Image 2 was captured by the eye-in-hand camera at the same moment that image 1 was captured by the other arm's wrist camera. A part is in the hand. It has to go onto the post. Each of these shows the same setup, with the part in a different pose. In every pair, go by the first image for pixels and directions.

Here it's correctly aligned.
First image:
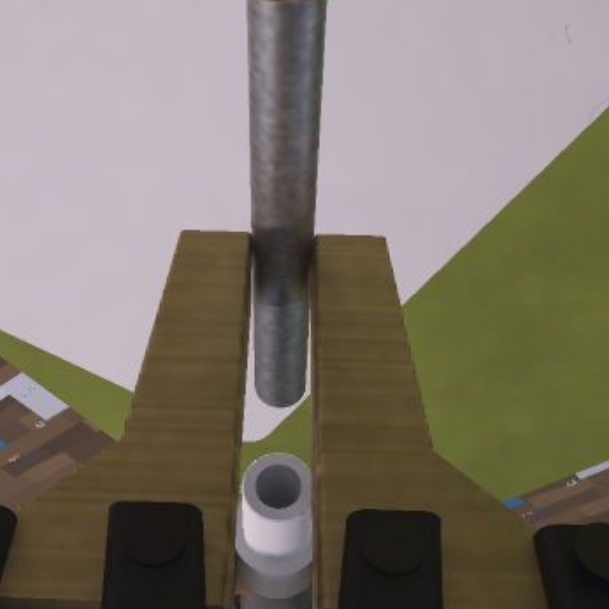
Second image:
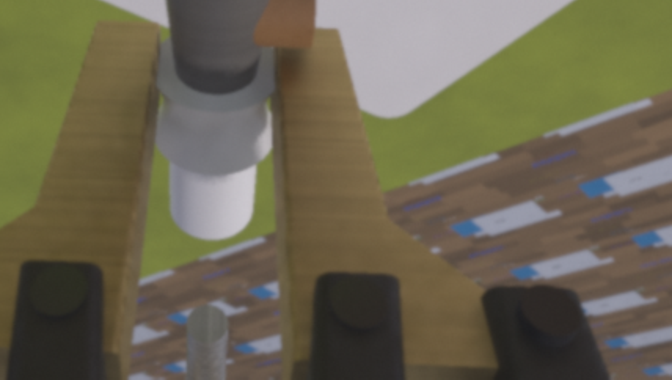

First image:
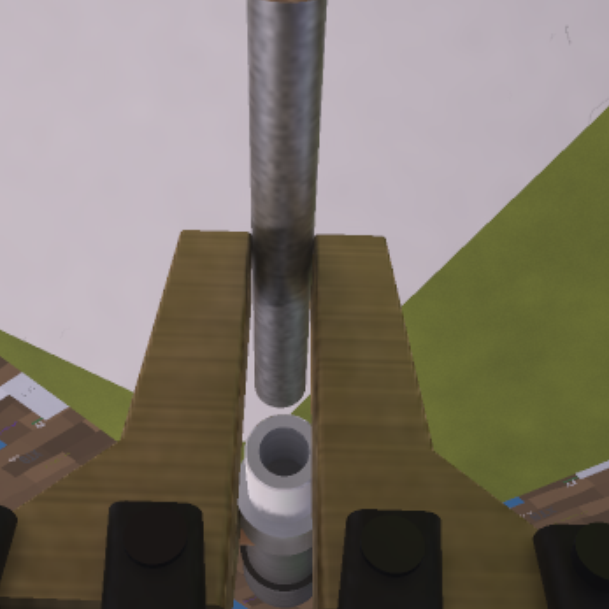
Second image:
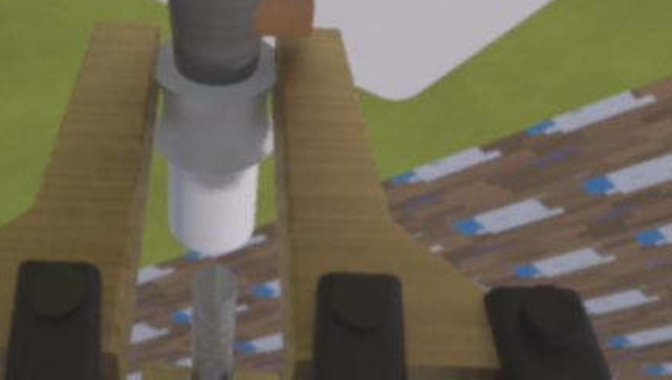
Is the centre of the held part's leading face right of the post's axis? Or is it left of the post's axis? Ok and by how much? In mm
right, 0.7 mm

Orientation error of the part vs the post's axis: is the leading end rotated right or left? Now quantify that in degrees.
left, 1 degree

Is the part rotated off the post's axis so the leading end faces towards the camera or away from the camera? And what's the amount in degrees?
towards, 7 degrees

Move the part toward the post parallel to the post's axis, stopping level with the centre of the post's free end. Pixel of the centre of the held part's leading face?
x=285, y=392

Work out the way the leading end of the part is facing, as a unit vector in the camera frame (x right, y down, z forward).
[-0.01, -0.59, -0.81]

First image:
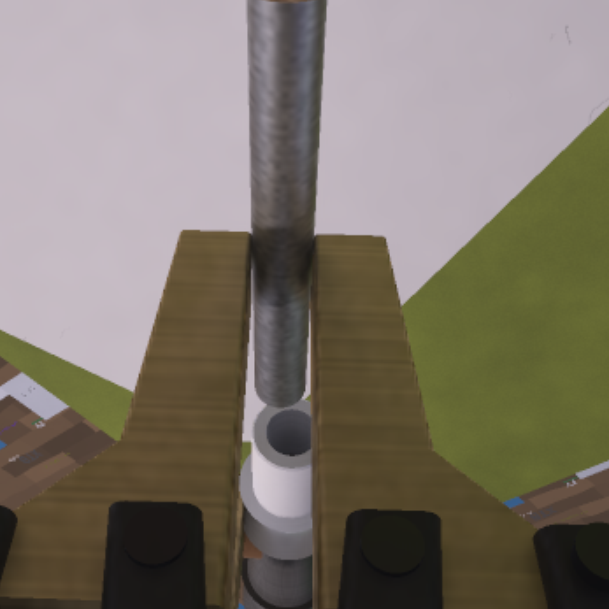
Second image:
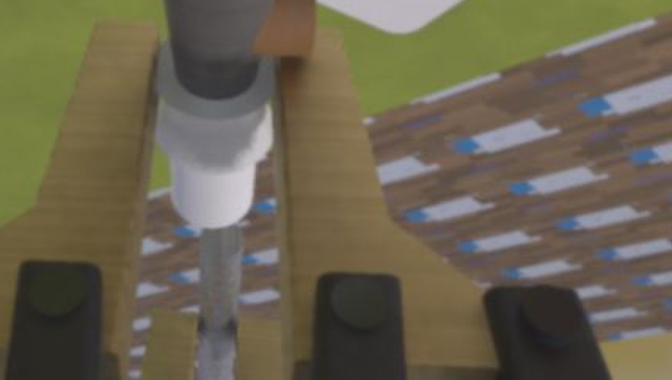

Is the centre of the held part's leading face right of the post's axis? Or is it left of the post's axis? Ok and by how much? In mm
right, 1.7 mm

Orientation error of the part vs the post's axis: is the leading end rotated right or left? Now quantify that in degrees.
0 degrees

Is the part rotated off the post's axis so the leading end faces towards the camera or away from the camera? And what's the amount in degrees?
0 degrees

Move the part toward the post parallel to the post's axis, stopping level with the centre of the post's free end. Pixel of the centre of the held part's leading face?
x=293, y=386

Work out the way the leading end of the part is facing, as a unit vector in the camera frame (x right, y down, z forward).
[0.00, -0.69, -0.73]

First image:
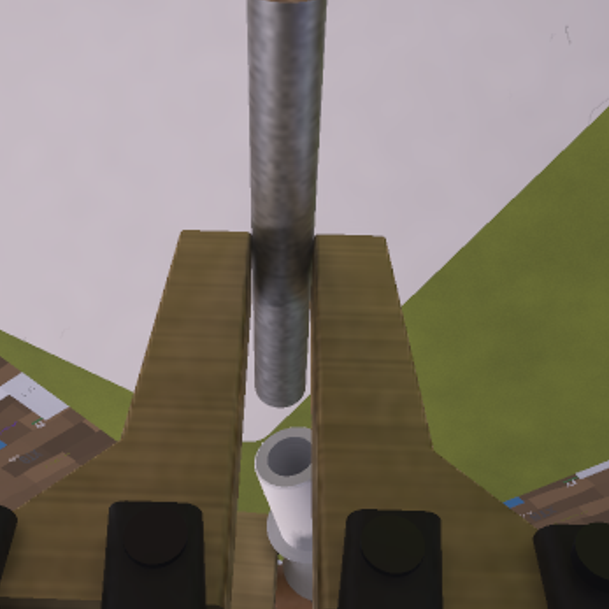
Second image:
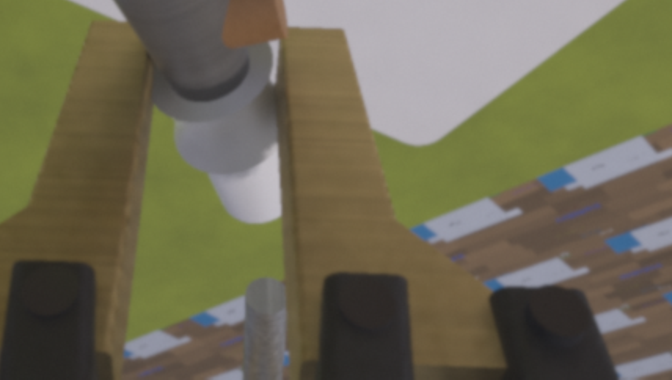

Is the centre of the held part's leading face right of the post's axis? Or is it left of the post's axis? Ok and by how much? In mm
right, 1.7 mm

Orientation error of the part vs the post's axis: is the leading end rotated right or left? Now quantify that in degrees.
left, 15 degrees

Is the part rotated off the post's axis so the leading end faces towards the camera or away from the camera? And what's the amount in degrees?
away, 12 degrees

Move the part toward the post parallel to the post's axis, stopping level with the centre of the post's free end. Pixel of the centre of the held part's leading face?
x=293, y=377

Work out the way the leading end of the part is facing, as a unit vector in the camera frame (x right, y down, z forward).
[-0.25, -0.80, -0.54]
